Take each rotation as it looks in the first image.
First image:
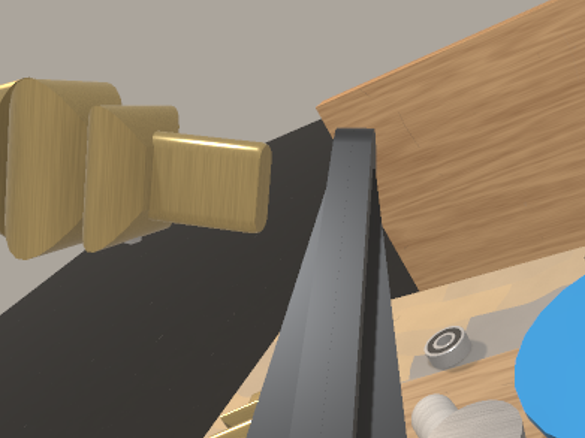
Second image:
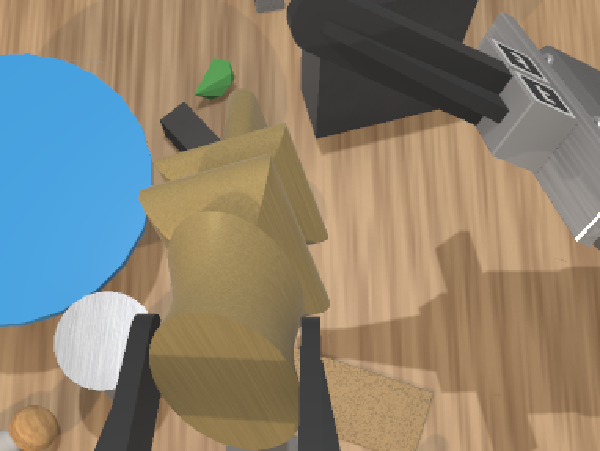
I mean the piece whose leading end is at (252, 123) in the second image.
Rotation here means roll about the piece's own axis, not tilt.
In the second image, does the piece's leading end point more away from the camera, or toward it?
Away
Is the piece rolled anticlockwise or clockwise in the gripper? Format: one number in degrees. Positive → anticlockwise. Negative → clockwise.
-19
